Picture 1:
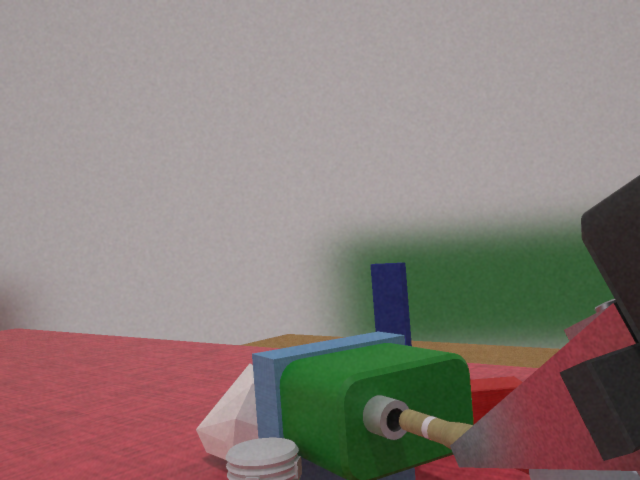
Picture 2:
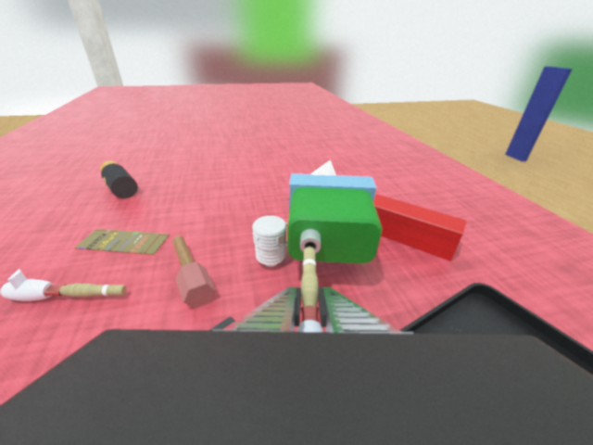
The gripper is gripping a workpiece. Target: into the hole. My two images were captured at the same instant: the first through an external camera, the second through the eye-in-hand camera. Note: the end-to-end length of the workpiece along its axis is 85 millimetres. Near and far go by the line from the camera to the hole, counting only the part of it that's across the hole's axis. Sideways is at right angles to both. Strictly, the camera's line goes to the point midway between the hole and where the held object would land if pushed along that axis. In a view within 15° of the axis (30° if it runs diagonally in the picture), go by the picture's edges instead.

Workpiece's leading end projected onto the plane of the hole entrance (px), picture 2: (309, 244)
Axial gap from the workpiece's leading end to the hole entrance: 7.2 mm
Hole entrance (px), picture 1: (395, 419)
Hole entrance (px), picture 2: (310, 246)
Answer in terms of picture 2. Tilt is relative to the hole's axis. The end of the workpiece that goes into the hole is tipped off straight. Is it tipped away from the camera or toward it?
toward
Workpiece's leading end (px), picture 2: (309, 251)
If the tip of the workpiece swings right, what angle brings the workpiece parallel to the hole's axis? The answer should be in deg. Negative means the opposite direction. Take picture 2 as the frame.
1.3
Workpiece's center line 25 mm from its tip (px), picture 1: (460, 437)
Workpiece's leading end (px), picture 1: (406, 419)
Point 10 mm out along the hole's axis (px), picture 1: (414, 425)
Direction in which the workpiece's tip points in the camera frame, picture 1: [-0.54, 0.01, 0.84]
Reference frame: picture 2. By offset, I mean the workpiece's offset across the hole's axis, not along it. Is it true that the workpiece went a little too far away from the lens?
No
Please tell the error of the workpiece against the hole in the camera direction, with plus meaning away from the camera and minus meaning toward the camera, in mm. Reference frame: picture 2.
-1.7 mm
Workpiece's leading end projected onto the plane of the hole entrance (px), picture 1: (393, 415)
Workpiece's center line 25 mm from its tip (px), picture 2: (309, 280)
